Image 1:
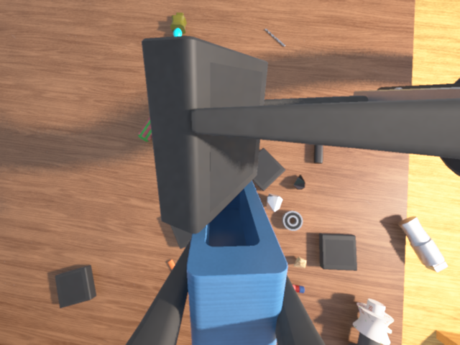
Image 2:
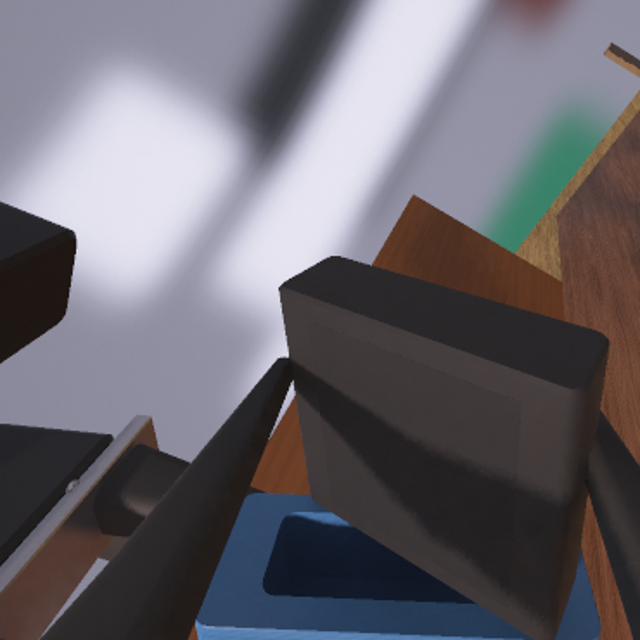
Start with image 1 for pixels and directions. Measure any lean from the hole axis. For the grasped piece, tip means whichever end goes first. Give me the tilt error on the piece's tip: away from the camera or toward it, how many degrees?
Away from the camera, 3°
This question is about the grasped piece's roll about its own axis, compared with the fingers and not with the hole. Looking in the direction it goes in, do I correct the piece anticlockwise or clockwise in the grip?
anticlockwise
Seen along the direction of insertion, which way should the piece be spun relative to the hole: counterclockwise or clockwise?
It should be spun counterclockwise.
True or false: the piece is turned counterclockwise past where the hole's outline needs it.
False
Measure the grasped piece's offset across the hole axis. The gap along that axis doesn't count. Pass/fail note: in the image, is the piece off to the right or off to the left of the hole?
Off to the left
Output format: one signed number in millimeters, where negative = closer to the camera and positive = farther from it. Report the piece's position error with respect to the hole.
3.8
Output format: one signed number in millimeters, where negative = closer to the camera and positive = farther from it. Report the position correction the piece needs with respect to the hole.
-3.8
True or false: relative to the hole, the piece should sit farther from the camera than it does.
False
